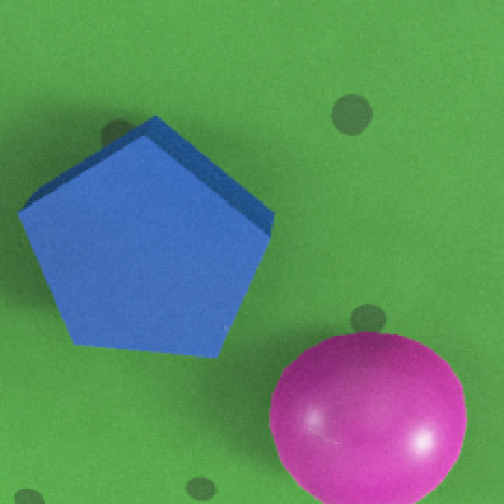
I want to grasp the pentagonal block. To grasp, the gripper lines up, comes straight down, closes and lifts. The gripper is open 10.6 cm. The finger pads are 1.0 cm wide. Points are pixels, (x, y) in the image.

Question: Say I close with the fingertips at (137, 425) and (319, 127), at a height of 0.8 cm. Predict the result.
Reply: It's held firmly, and lifts cleanly.
